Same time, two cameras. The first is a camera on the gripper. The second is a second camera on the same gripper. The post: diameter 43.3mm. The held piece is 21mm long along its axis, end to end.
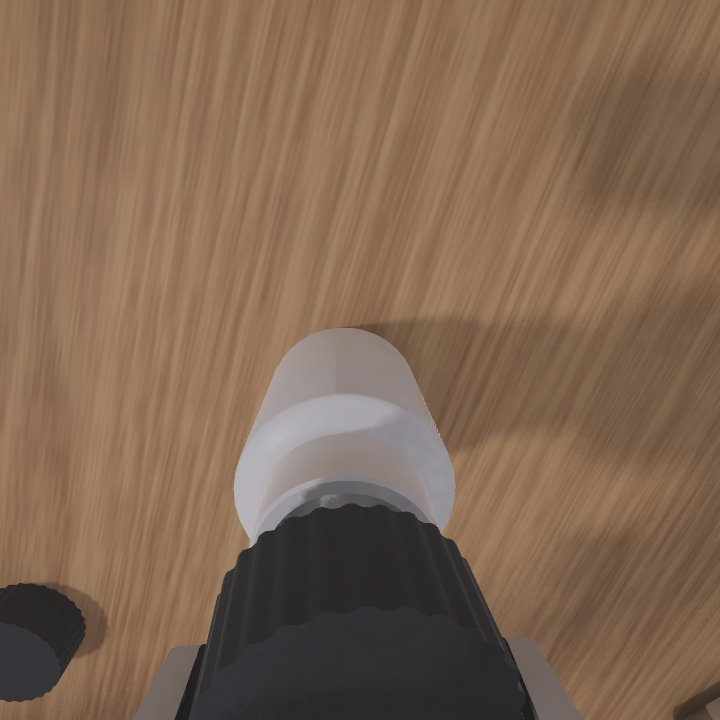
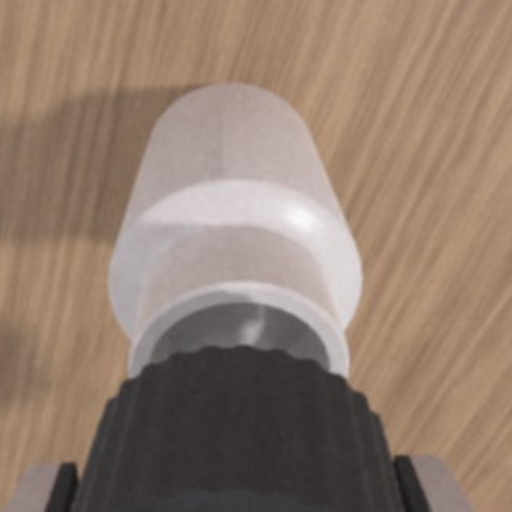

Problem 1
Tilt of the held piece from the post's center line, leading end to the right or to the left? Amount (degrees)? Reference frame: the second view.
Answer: right, 4 degrees
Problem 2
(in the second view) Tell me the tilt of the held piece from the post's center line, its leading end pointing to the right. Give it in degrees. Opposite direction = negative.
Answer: 4
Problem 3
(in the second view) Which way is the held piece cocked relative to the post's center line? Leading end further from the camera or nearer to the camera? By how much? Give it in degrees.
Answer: 0 degrees
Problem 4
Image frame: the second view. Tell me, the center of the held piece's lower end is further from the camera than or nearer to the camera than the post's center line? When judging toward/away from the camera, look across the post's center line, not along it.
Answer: further
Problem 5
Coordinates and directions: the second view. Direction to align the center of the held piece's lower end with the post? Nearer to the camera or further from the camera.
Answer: nearer
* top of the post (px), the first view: (346, 562)
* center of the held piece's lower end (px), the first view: (348, 613)
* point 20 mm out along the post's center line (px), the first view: (347, 644)
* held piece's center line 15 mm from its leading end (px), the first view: (356, 694)
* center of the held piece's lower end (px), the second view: (240, 453)
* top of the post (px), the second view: (239, 374)
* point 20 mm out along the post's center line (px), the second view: (243, 477)
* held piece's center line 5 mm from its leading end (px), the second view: (239, 483)
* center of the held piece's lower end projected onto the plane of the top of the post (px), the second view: (237, 380)
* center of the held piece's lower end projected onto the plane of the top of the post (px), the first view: (347, 555)
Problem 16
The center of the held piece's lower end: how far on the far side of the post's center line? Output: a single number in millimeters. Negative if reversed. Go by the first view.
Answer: -1.6
